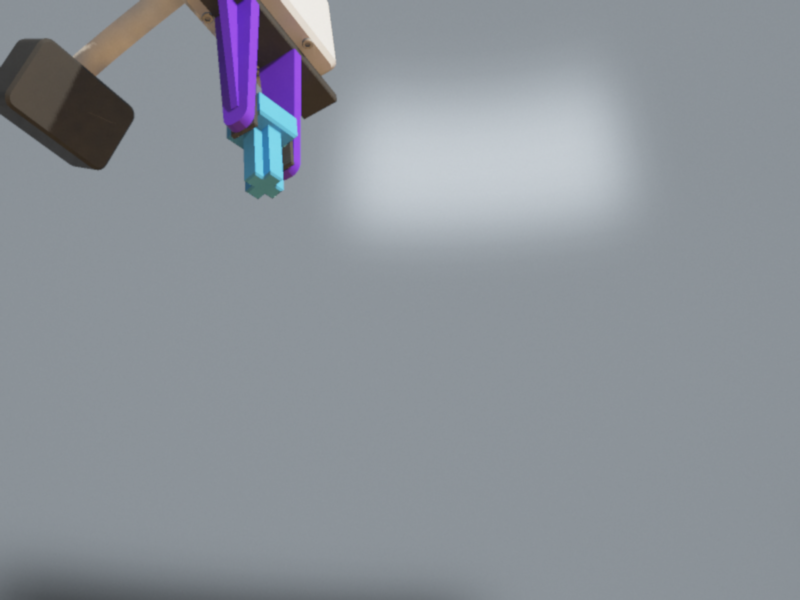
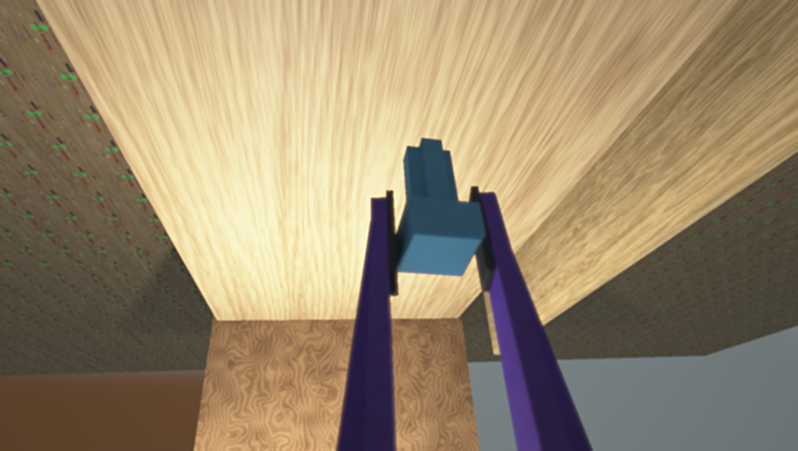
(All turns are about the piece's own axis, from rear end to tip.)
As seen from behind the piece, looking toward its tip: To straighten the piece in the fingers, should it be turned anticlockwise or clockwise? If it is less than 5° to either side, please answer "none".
Anticlockwise
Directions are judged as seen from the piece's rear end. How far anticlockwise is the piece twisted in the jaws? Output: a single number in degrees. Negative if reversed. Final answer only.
-12
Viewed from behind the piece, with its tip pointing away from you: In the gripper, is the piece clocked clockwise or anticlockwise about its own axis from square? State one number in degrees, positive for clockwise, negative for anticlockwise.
+12
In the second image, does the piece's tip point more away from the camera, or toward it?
Away
